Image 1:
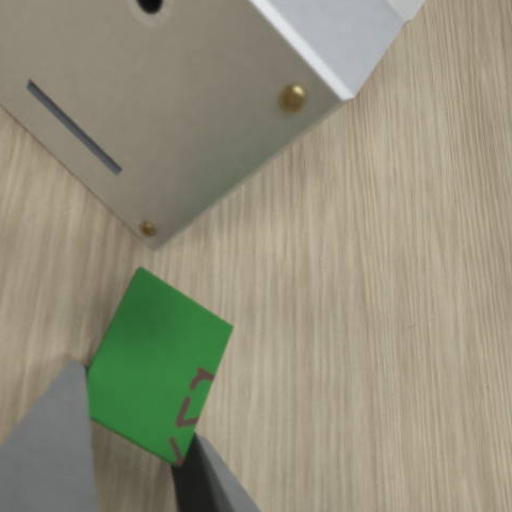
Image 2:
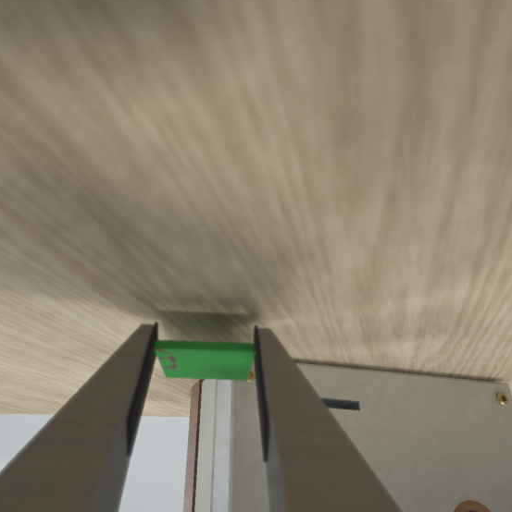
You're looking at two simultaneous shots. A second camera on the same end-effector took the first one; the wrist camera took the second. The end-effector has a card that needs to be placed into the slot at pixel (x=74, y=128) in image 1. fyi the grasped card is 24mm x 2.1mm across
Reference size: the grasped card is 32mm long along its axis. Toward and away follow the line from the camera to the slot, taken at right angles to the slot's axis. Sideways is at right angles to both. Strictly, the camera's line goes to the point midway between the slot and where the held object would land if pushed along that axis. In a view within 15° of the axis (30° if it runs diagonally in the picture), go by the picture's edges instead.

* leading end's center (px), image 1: [186, 297]
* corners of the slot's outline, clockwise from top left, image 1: [29, 78], [122, 169], [116, 176], [25, 87]
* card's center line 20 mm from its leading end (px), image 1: [149, 381]
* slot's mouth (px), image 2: [323, 402]
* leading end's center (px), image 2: [206, 375]
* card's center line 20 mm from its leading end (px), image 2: [205, 358]
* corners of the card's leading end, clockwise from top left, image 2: [166, 370], [247, 373], [247, 380], [166, 377]
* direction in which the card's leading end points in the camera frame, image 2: [0.01, 0.58, 0.82]
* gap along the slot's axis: 8.6 mm
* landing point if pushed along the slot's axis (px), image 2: [201, 380]
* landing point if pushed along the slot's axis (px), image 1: [205, 270]
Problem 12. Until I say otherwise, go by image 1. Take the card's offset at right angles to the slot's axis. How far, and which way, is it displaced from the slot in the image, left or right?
39.5 mm right
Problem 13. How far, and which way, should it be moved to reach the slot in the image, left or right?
39.5 mm left
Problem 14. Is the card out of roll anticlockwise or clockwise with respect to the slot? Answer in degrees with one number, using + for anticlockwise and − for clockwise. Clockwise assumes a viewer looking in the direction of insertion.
1
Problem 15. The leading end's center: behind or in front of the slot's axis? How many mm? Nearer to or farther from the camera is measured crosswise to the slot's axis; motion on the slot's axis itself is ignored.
4.7 mm behind
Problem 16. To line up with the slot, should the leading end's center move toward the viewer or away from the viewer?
toward
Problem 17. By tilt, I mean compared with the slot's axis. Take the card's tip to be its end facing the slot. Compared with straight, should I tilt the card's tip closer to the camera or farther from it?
Farther from the camera.
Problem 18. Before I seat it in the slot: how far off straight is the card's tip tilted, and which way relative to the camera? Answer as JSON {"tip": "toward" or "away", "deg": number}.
{"tip": "toward", "deg": 2}
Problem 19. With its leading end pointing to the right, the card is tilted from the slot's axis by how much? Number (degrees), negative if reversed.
-11
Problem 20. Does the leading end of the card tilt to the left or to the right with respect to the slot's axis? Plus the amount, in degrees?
11° left
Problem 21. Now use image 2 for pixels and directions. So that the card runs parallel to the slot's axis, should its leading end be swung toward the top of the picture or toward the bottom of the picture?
up
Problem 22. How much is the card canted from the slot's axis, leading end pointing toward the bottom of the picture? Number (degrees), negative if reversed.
7
